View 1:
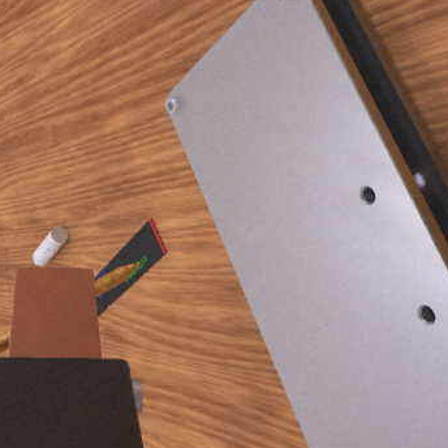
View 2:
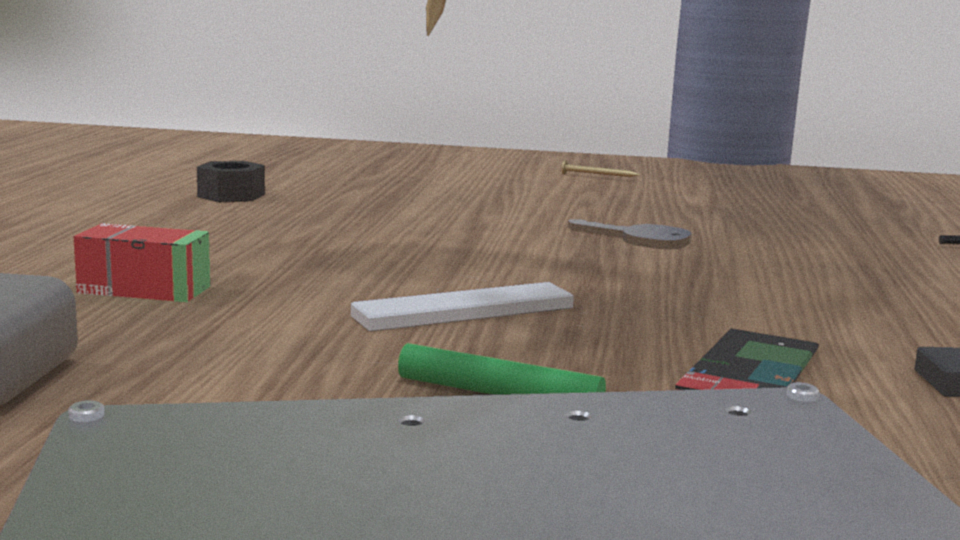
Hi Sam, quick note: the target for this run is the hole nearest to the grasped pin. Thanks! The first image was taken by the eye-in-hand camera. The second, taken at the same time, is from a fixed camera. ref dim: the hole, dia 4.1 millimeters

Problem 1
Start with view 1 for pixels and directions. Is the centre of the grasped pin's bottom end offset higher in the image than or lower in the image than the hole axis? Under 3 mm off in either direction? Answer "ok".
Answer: ok

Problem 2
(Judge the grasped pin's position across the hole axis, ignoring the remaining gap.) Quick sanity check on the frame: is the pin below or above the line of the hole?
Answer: Below

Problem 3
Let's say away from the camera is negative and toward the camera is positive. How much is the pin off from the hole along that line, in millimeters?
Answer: +0.9 mm

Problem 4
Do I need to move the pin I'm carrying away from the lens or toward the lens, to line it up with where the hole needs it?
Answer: I need to move it away from the lens.

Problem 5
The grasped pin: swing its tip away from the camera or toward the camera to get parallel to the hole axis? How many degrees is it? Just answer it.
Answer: 11° away

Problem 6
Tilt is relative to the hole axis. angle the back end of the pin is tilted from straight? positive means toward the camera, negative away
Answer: -11°

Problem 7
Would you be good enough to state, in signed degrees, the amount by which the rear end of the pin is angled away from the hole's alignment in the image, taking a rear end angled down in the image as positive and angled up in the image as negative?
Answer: +14°

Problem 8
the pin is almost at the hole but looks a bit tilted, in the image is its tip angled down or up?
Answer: its tip is angled up.
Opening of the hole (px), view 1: (367, 195)
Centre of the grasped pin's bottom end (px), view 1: (140, 263)
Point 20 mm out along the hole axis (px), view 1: (312, 210)
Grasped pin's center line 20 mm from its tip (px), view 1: (65, 306)
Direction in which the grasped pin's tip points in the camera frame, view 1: [0.85, -0.44, 0.28]
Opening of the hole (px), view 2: (411, 420)
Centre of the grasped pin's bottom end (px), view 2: (427, 35)
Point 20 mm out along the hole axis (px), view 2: (413, 323)
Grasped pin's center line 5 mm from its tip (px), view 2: (434, 9)
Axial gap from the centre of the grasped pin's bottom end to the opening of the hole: 73.9 mm
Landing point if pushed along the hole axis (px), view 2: (419, 419)
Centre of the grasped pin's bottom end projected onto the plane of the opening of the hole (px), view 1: (371, 200)

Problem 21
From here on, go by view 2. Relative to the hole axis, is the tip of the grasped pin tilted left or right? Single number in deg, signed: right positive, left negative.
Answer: -13
